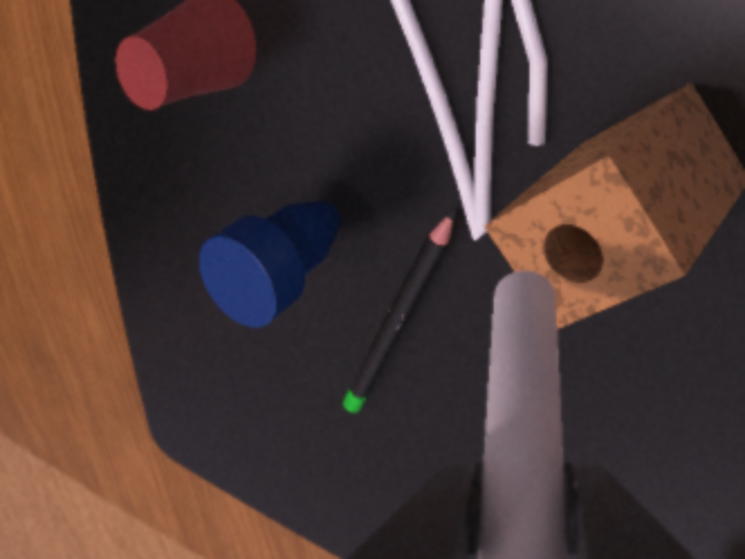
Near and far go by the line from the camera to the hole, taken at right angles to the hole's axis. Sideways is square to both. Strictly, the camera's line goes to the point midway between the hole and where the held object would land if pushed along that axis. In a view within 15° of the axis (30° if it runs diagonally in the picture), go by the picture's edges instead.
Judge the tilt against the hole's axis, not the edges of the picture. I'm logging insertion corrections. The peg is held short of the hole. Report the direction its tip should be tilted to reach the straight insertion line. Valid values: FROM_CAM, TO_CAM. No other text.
TO_CAM

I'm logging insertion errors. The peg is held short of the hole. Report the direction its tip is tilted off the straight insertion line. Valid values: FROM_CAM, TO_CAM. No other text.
FROM_CAM

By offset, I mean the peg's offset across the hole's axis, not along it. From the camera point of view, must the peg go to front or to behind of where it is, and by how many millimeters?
To front, 3.3 mm

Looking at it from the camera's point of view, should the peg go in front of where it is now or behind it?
front

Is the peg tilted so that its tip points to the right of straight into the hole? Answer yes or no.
no

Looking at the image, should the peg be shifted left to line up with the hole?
No
